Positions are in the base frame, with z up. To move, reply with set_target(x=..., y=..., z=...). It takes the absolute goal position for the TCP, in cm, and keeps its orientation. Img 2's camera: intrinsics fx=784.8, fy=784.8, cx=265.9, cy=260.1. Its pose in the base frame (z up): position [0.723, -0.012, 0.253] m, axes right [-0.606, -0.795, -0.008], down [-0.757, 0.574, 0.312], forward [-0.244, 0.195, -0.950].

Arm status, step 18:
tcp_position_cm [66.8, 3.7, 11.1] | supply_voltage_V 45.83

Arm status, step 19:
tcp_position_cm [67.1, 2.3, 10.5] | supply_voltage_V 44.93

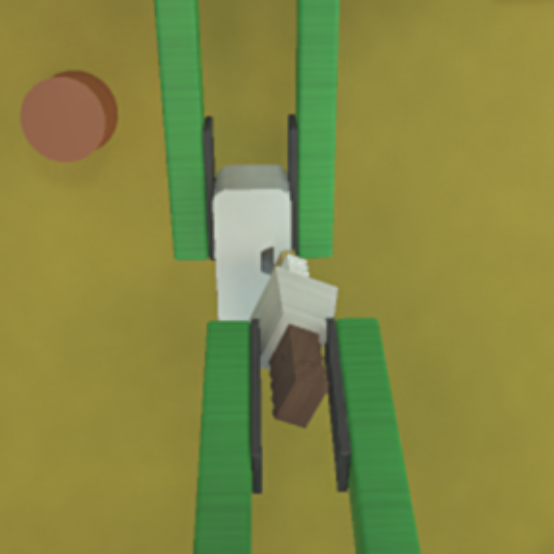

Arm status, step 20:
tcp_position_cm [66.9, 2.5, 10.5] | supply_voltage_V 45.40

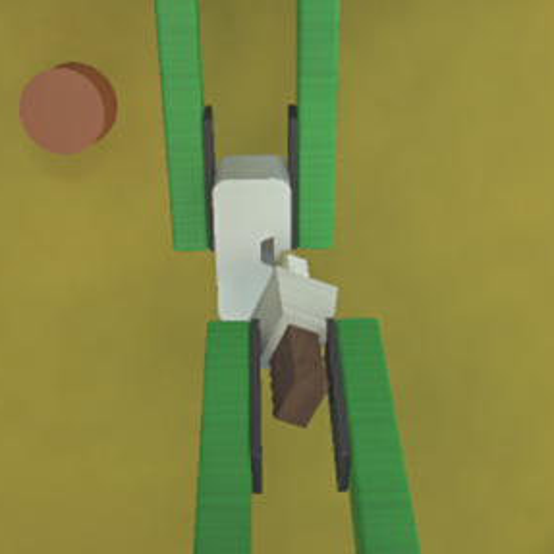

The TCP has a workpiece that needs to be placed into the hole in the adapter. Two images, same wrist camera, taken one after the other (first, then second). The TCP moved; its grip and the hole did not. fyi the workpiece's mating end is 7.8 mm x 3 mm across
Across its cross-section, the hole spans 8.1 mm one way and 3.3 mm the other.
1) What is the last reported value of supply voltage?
45.40 V
